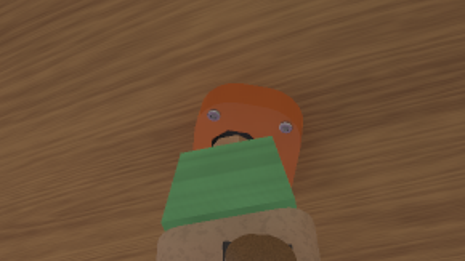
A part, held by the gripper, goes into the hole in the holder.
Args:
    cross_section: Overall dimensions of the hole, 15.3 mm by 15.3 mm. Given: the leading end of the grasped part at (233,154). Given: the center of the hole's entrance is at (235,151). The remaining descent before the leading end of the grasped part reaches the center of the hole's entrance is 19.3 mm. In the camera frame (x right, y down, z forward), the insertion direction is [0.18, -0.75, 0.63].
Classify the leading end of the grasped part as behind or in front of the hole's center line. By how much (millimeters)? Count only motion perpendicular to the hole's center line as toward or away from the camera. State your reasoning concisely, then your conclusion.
Tip at (233,154), hole at (235,151)
Gap along the axis ≈ 19.3 mm
Pushed straight in, it lands at (242,113)
Its miss has a component of 37.9 px toward the viewer
Scale that way ≈ 2.59 px/mm
Offset = 37.9 / 2.59 = 14.6 mm
So: 14.6 mm in front
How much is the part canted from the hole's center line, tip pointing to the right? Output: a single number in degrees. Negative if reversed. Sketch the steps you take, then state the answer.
Tip at (233,154)
30 mm back along its center line: (238,232)
If it were straight, that would be at (216,231)
The difference has a component of 22.0 px to the right
At about 4.11 px/mm, that's 22.0 / 4.11 = 5.4 mm
Its rear end leans asin(5.4 / 30) = 10° that way, so its tip points to the left
So: -10
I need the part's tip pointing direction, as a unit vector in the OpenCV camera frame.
[0.00, -0.77, 0.64]
